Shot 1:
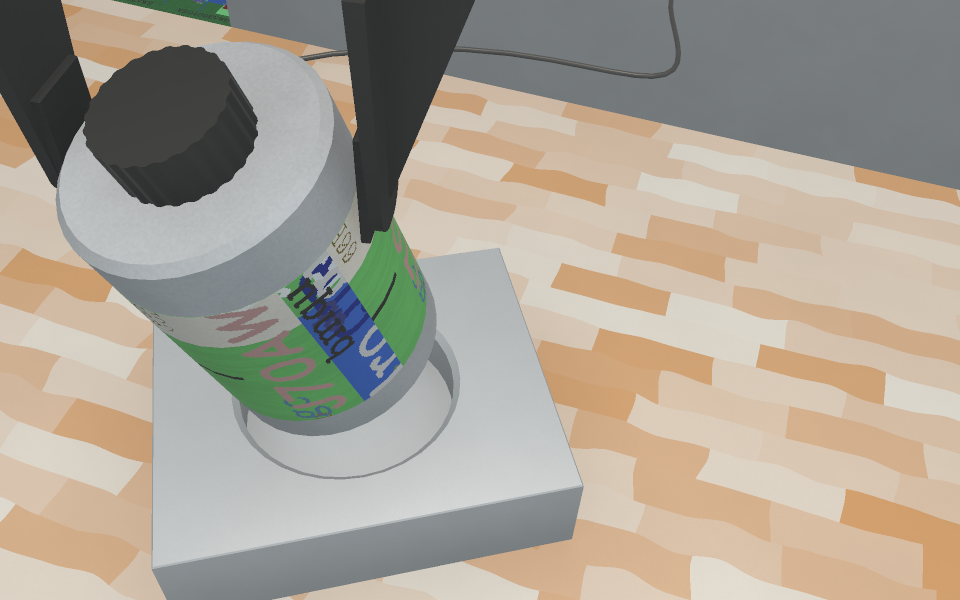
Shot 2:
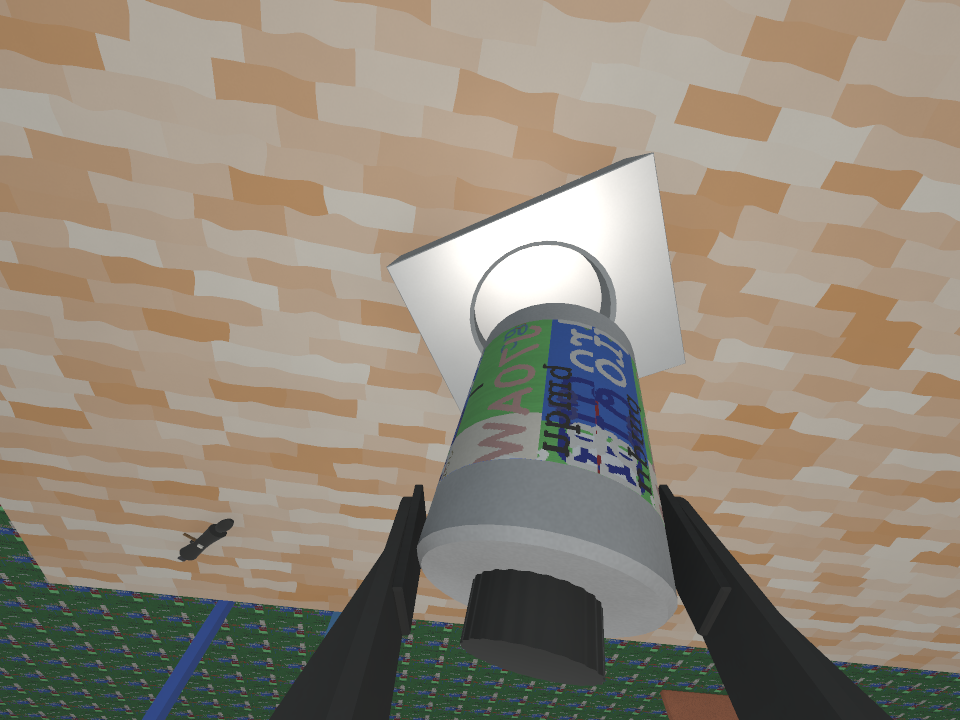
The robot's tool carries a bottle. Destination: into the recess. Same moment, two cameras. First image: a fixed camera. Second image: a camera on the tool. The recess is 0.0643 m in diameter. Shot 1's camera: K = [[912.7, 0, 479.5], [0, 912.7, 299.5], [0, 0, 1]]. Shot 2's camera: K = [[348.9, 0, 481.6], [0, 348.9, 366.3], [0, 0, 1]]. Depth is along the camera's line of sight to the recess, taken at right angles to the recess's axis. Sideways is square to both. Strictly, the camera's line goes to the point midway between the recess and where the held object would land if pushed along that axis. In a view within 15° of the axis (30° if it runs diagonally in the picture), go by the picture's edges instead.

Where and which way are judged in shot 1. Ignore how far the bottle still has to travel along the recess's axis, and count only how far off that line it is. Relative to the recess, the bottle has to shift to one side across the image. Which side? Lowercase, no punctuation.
right

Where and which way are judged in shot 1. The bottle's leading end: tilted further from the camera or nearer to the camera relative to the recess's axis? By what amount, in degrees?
10° further

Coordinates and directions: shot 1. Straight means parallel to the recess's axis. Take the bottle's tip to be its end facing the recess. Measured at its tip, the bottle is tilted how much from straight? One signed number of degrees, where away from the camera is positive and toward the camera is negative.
+10°

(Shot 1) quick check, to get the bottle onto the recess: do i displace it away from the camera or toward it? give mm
away from the camera, 8.6 mm
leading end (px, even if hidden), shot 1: (334, 337)
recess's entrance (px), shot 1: (347, 381)
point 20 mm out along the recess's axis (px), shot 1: (342, 338)
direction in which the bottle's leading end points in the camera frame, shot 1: [0.21, 0.49, 0.85]
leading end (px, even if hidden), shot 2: (555, 363)
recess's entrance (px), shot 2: (542, 317)
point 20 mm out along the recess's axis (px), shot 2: (550, 333)
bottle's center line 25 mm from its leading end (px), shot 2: (551, 410)
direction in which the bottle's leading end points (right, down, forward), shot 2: [0.21, -0.65, 0.73]
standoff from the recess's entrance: 31.0 mm
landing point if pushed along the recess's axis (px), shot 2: (543, 335)
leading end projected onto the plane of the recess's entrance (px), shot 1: (342, 405)
